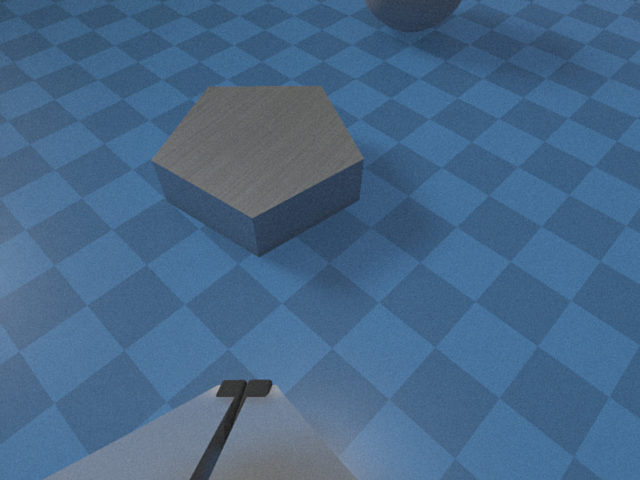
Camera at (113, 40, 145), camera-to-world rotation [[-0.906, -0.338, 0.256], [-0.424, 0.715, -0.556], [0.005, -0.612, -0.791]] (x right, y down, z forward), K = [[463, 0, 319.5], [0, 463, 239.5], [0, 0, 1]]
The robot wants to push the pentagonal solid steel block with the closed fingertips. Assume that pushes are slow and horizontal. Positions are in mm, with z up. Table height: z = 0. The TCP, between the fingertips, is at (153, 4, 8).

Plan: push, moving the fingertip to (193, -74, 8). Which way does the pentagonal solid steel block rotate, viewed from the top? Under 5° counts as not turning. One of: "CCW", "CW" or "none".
none
